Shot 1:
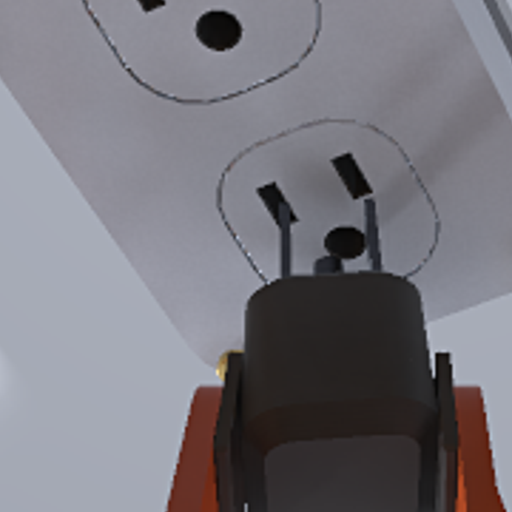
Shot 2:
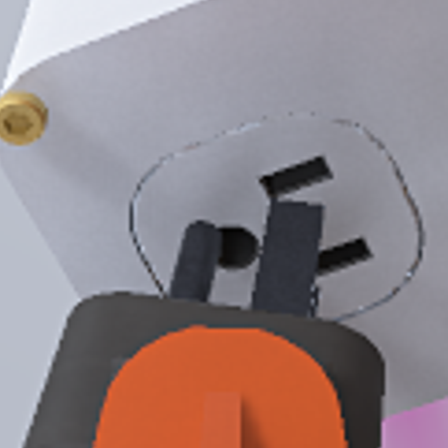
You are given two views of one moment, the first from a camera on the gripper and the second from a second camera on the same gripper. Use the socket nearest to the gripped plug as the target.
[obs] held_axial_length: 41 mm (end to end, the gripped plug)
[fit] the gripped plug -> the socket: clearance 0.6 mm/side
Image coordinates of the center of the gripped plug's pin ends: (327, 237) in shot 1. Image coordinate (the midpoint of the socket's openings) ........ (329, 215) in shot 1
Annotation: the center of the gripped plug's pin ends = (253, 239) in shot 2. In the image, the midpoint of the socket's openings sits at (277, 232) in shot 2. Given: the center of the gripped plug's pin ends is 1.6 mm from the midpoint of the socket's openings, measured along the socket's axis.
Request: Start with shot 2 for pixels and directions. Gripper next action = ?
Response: Swing the gripped plug's rear end 8° right and 4° to the near side, pivoting on its leading end. Twist it 25° counterclockwise, as seen from its rear end. Shift the gripped plug 3 mm right. Then slide it straight in.
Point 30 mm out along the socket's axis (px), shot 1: (320, 374)
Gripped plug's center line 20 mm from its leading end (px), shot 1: (334, 353)
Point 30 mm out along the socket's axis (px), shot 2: (279, 443)
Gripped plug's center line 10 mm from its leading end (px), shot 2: (239, 306)
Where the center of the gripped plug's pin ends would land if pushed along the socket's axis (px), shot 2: (253, 230)
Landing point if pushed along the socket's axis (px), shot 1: (328, 230)
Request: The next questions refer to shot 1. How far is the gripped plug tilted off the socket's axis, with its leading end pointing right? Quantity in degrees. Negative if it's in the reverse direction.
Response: -5
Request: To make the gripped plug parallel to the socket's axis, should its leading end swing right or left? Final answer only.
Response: Right
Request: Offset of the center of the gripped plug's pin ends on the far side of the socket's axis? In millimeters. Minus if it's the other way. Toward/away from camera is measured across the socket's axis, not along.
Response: 3
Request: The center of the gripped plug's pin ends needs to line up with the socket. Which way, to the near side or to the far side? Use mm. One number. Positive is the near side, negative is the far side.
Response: 3
